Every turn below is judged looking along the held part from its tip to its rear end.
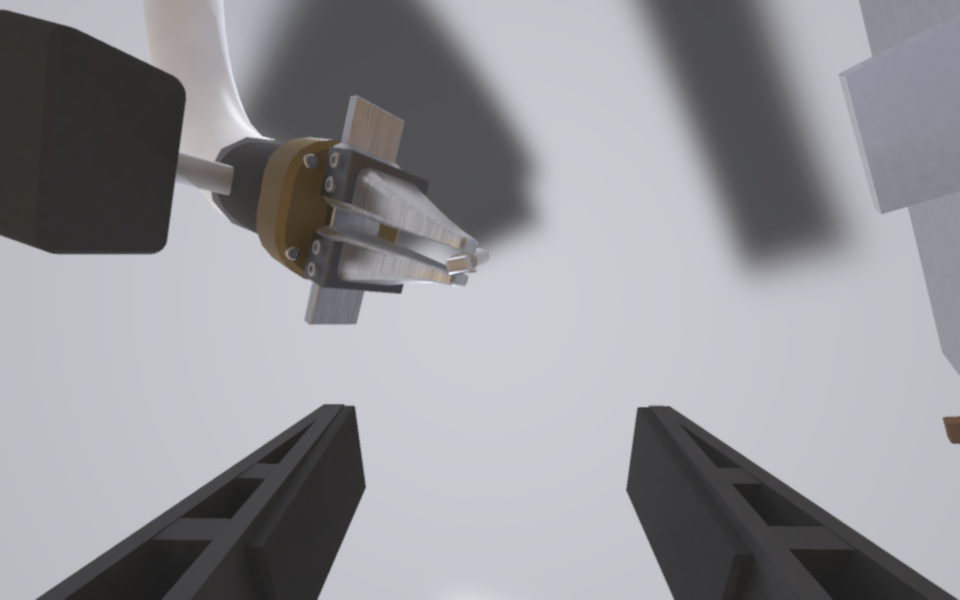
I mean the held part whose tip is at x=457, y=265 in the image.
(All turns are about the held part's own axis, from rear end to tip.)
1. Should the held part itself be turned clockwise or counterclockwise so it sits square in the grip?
clockwise
